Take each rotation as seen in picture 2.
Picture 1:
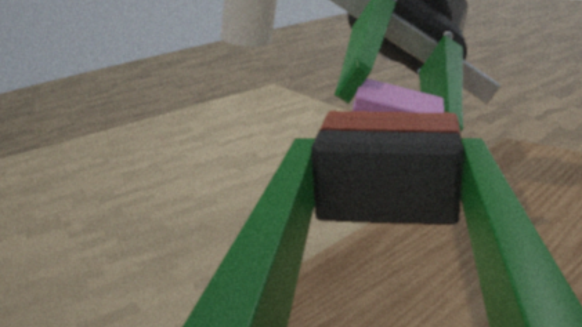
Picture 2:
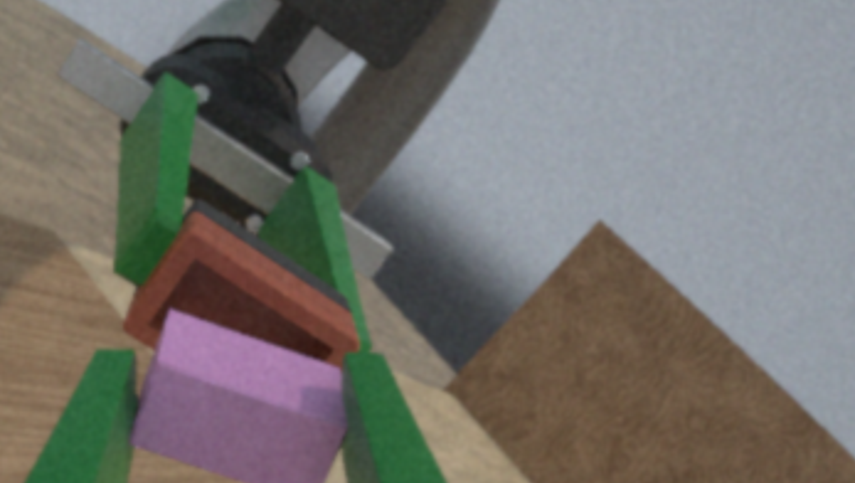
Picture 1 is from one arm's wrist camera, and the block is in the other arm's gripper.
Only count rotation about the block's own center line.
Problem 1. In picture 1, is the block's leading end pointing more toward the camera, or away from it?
toward
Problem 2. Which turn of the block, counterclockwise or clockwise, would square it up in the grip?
counterclockwise
